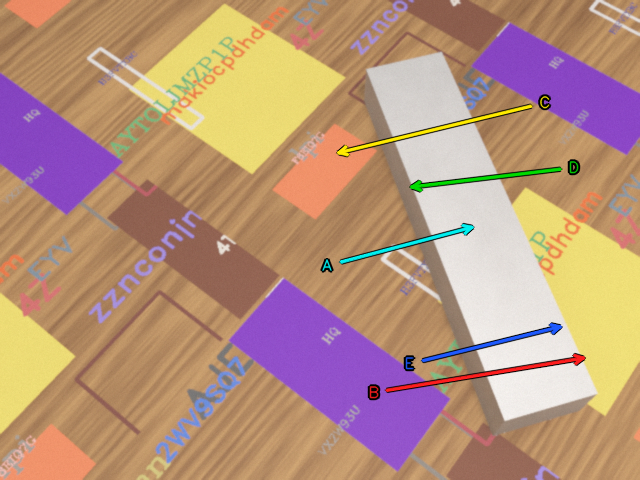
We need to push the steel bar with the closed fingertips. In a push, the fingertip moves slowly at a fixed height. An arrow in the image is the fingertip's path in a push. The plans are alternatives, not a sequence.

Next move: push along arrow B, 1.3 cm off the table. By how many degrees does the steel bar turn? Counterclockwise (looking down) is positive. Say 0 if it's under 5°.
31

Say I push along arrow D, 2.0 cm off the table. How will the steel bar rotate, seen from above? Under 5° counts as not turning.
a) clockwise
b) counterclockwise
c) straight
b
